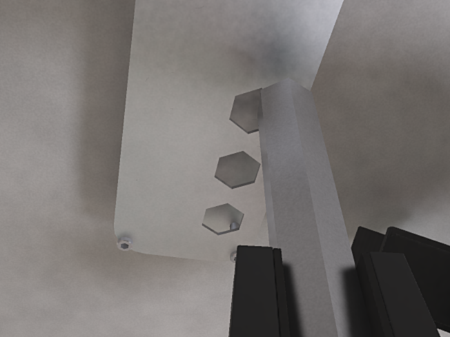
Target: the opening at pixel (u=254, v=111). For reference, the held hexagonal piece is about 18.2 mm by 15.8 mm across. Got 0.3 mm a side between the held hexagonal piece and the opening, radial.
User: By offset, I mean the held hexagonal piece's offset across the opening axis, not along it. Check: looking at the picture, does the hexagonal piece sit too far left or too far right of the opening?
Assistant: Too far right
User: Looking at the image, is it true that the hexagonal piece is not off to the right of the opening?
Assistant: No
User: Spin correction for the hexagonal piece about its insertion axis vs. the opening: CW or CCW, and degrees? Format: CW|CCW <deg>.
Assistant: CW 9.4
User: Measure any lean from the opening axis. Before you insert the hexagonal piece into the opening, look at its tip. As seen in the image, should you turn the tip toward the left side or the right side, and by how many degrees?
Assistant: The left side, 3.3 degrees
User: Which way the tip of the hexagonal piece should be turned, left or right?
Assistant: It should be turned to the left.
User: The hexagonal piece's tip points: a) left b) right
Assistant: b
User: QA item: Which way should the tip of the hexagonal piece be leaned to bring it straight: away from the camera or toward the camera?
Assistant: The tip should be leaned 3.0° away from the camera.
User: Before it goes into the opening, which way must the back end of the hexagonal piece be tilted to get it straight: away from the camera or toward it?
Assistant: The back end must be tilted 3.0° toward the camera.
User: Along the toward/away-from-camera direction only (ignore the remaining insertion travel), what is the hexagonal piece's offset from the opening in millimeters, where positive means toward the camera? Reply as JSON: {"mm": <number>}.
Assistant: {"mm": 10.1}
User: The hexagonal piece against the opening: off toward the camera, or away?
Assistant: toward the camera
